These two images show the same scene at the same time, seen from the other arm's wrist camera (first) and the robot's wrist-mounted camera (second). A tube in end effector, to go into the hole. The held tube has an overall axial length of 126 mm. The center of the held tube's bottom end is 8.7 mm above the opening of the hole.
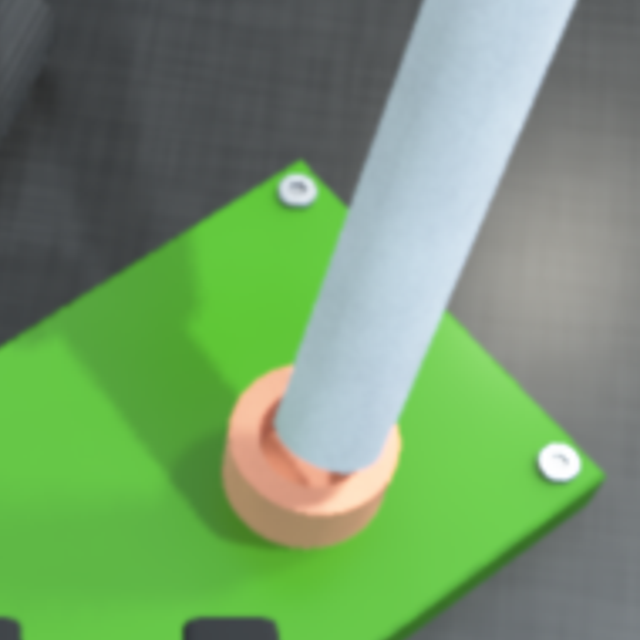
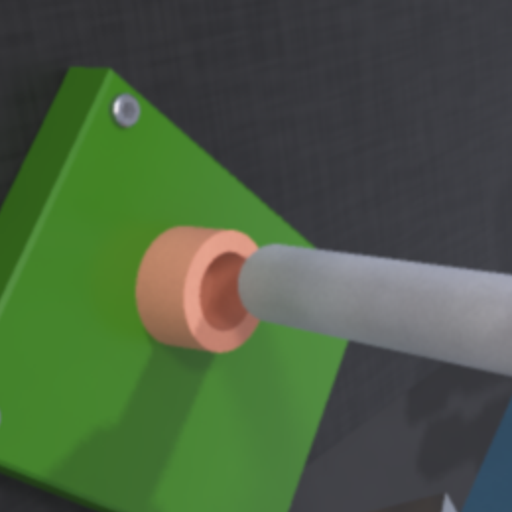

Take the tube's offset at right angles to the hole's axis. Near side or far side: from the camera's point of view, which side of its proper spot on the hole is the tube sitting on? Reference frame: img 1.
Near side

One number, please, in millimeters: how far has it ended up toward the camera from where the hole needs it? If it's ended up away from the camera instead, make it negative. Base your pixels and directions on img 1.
+4 mm

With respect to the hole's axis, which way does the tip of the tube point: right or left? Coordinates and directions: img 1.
Left

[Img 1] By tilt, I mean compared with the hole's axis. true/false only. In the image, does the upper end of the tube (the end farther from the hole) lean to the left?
false

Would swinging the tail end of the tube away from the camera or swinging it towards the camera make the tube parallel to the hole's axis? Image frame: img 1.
Towards

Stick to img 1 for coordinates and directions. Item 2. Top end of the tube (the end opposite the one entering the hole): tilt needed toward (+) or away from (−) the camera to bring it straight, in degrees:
22°
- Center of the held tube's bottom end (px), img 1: x=329, y=433
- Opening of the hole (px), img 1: x=314, y=437
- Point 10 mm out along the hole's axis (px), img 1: x=324, y=403
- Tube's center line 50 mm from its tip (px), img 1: x=451, y=120
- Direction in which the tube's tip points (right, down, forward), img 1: [-0.20, 0.70, 0.69]
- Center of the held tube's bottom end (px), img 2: x=274, y=283
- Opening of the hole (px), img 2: x=227, y=291
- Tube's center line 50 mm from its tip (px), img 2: x=424, y=309
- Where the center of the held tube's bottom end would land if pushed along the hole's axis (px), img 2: x=239, y=279
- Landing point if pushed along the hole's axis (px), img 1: x=320, y=462
